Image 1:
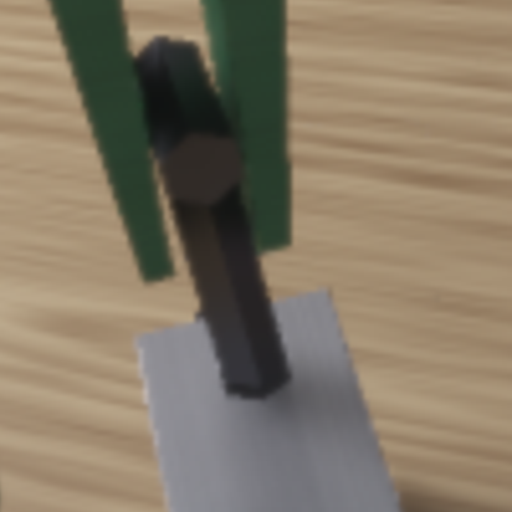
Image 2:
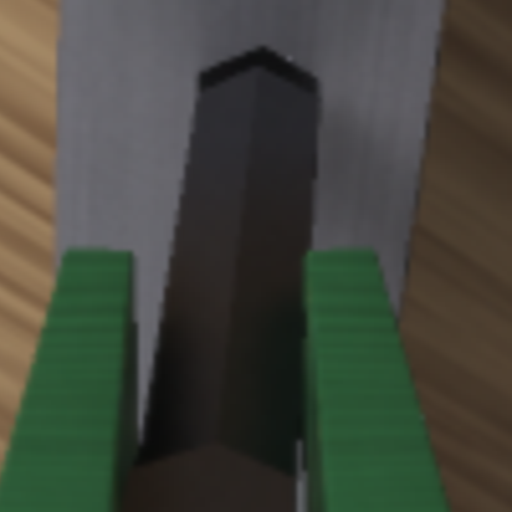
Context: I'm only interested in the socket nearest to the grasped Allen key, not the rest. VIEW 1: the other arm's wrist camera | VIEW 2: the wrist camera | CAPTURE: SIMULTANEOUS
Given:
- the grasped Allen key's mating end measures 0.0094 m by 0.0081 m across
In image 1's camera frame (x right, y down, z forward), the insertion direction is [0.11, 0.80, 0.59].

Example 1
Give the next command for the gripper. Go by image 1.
Turn the grasped Allen key 4° clockwise, as seen from its tail end. Then push it straight in.
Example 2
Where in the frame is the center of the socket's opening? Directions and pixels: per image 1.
(255, 373)
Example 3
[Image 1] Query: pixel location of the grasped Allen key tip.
(253, 364)
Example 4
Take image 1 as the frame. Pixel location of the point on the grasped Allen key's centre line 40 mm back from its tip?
(177, 105)
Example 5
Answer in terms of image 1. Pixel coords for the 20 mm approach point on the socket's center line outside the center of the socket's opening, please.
(224, 252)
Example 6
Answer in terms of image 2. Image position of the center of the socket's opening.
(258, 107)
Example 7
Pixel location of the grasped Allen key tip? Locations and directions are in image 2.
(258, 121)
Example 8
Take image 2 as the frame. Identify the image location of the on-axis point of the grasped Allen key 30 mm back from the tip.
(225, 418)
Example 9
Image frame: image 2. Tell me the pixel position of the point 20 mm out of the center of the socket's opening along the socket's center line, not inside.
(248, 287)
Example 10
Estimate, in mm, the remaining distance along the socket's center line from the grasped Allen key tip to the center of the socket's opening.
1.7 mm
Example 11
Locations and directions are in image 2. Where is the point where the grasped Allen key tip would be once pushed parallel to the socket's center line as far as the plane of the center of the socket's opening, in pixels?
(258, 107)
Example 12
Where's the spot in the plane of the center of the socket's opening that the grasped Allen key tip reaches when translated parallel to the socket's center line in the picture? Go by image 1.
(255, 373)
